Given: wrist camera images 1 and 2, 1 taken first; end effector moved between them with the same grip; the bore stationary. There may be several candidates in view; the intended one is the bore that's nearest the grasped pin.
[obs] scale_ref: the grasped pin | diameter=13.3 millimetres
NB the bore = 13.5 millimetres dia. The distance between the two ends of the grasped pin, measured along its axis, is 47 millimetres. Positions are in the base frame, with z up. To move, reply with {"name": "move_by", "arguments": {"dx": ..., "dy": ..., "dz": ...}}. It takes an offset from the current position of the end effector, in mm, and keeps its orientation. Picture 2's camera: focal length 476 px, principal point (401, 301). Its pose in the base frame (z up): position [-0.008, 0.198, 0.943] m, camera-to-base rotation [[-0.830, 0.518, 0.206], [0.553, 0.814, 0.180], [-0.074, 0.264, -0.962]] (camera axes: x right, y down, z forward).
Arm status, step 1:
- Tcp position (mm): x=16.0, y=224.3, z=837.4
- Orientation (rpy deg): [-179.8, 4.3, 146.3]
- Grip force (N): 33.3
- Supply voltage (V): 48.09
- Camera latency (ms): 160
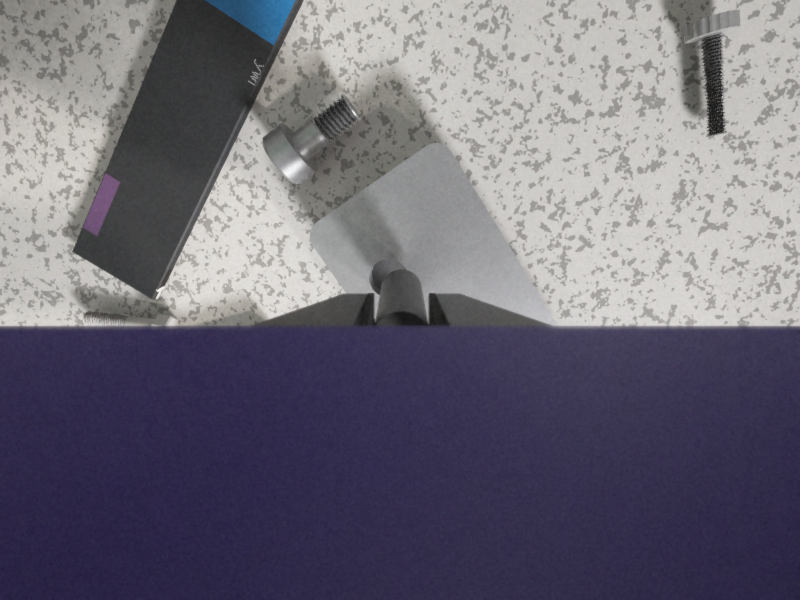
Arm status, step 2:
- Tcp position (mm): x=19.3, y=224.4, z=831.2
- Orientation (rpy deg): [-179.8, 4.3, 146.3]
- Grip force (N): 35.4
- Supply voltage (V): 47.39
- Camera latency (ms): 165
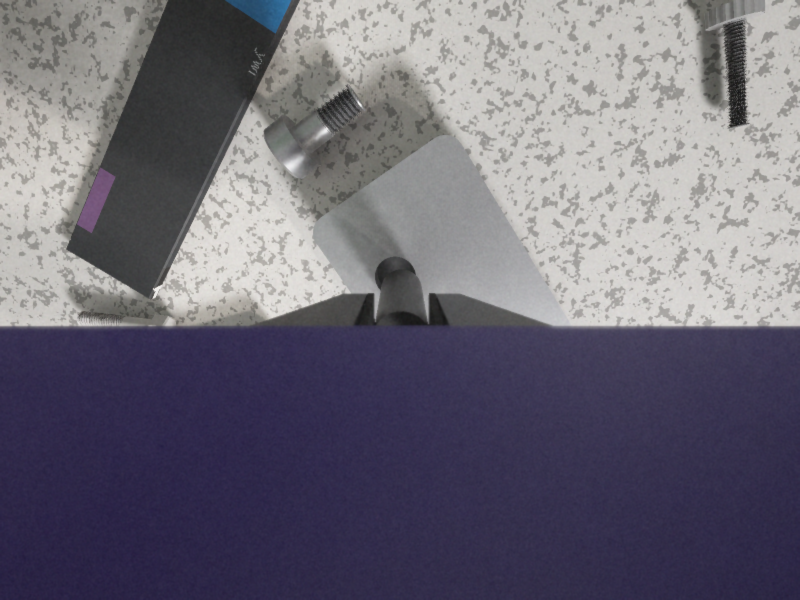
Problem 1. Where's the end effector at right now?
x=19.3, y=224.4, z=831.2
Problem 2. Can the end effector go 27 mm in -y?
{"name": "move_by", "arguments": {"dx": 0.0, "dy": -27.0, "dz": 0.0}}
